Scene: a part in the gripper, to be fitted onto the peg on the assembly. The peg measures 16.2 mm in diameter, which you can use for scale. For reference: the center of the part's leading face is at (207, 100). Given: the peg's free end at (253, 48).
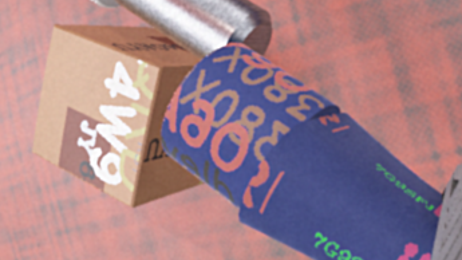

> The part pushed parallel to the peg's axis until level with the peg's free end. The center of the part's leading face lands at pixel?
(200, 95)

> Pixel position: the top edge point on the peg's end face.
(270, 24)

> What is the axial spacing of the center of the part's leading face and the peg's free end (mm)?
2 mm

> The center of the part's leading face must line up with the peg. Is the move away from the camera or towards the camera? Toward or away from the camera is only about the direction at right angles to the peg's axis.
Away

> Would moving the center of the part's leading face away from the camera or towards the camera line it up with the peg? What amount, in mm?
Away, 8 mm

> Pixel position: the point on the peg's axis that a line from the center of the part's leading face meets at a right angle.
(260, 52)

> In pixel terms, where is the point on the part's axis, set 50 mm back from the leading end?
(421, 249)

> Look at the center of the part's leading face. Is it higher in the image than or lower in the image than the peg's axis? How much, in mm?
Lower, 14 mm

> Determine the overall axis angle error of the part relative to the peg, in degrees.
0°
